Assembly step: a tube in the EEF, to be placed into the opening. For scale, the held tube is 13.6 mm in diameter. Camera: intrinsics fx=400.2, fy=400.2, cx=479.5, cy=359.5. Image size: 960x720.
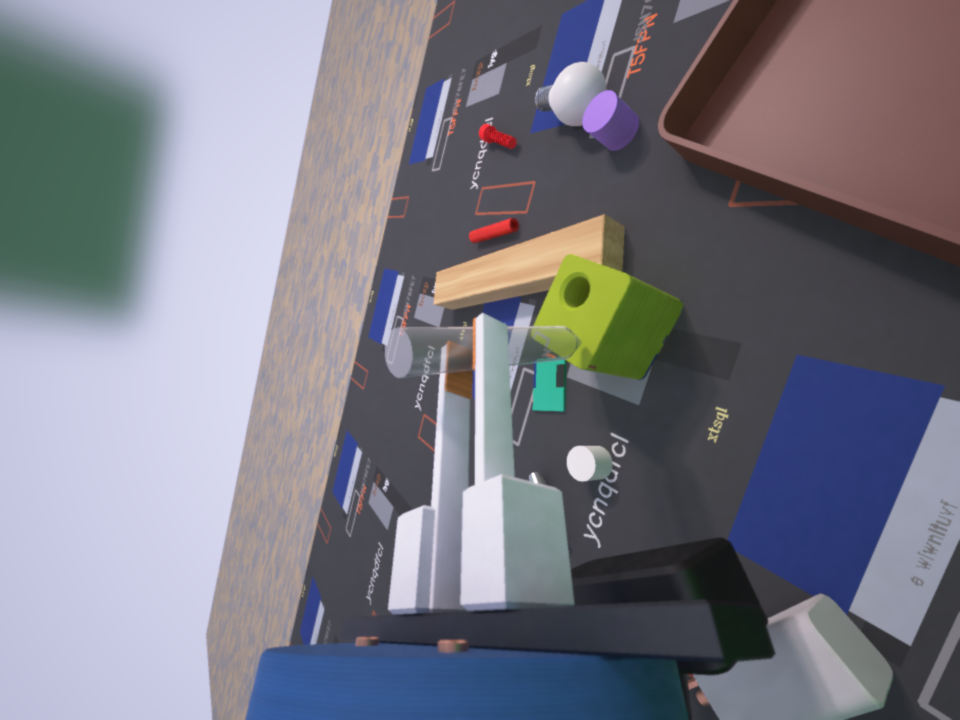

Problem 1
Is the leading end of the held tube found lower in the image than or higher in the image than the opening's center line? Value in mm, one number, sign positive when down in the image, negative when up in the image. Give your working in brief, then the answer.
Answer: Leading end at [578, 342], opening at [574, 291]
Gap along the axis ≈ 3.6 mm
Pushed straight in, it lands at [583, 343]
Its miss has a component of 47.1 px down in the image
Scale that way ≈ 2.32 px/mm
Offset = 47.1 / 2.32 = 20.3 mm
So: +20.3
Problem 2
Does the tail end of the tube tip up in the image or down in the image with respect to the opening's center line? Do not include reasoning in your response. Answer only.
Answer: Down
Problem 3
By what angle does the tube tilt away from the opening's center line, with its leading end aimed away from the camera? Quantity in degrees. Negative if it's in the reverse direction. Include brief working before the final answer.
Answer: Leading end at [578, 342]
50 mm back along its center line: [496, 347]
If it were straight, that would be at [489, 319]
The difference has a component of 13.2 px towards the camera
At about 1.91 px/mm, that's 13.2 / 1.91 = 6.9 mm
Its tail end leans asin(6.9 / 50) = 8° that way, so its leading end points away from the camera
So: +8
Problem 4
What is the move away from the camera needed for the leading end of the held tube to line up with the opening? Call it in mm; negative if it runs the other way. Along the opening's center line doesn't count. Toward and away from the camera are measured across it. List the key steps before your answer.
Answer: Leading end at [578, 342], opening at [574, 291]
Gap along the axis ≈ 3.6 mm
Pushed straight in, it lands at [583, 343]
Its miss has a component of 25.9 px towards the camera
Scale that way ≈ 1.81 px/mm
Offset = 25.9 / 1.81 = 14.3 mm
So: +14.3
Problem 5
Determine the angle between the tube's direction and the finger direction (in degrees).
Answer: 64 degrees
